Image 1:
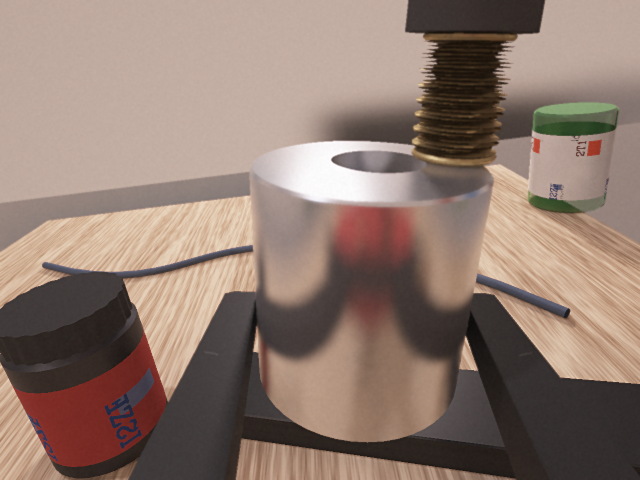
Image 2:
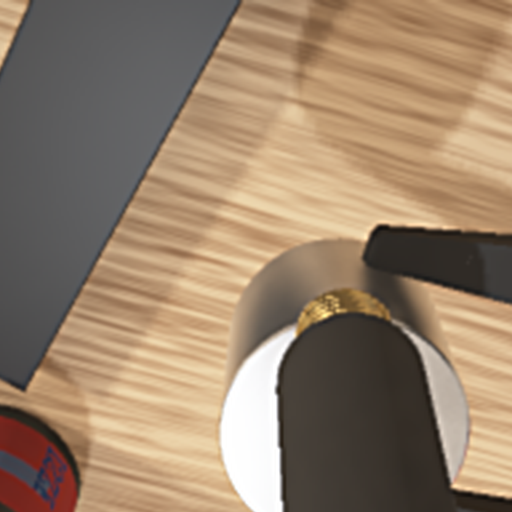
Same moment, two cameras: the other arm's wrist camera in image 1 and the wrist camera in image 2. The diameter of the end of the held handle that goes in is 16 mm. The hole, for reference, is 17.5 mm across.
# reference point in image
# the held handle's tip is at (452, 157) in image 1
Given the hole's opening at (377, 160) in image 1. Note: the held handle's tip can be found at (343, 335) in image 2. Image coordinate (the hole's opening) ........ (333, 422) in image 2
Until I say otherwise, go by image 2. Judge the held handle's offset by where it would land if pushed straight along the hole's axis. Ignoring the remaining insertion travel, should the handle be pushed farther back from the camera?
Yes.
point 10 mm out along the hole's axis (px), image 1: (382, 103)
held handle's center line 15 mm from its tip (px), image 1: (464, 72)
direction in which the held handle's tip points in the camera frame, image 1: [-0.02, 0.91, 0.40]
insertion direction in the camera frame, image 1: [-0.02, 0.91, 0.41]
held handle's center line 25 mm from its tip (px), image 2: (352, 396)
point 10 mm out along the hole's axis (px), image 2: (335, 447)
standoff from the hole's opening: 0 mm
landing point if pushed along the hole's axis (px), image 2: (343, 335)
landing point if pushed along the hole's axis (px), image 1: (452, 158)
